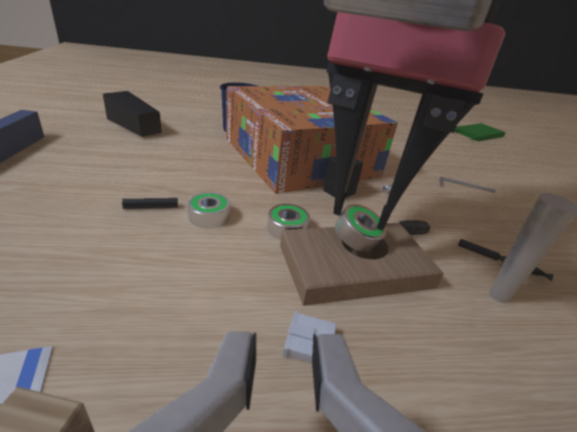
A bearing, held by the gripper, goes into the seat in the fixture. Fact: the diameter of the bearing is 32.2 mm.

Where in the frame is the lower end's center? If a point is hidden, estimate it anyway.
(356, 233)
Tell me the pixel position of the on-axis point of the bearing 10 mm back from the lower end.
(363, 223)
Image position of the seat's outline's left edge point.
(341, 237)
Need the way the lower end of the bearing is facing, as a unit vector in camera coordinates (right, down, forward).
[-0.37, 0.68, 0.63]
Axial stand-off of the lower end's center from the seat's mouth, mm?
6 mm
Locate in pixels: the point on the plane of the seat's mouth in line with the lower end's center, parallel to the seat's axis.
(354, 239)
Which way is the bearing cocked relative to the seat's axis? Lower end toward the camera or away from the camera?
Away
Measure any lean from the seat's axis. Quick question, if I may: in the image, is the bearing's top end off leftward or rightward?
It is off 17.4° rightward.
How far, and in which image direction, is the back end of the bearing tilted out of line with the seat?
17.4° to the right
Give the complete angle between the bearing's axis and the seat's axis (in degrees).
17.7 degrees
